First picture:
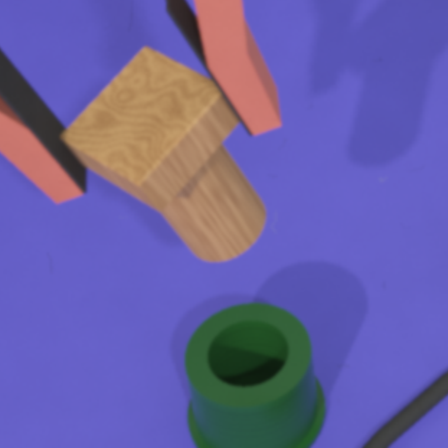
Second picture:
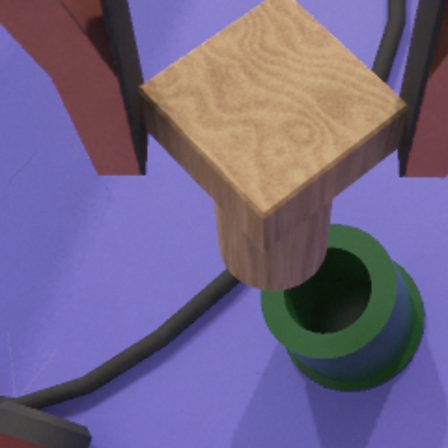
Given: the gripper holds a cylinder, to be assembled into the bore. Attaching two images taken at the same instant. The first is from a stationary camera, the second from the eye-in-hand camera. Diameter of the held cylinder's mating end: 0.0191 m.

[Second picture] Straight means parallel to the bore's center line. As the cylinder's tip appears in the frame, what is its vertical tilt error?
Tip tilted down
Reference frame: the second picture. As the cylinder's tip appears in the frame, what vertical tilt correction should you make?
Tip tilted up
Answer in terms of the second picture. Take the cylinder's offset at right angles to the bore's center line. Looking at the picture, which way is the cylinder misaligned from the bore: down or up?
Down
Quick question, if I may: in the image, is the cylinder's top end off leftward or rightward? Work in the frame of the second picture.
It is off 18° rightward.
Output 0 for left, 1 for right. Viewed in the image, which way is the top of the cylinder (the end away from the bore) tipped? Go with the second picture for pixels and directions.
1
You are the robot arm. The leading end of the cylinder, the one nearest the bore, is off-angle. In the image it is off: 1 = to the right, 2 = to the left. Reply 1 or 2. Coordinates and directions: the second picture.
2
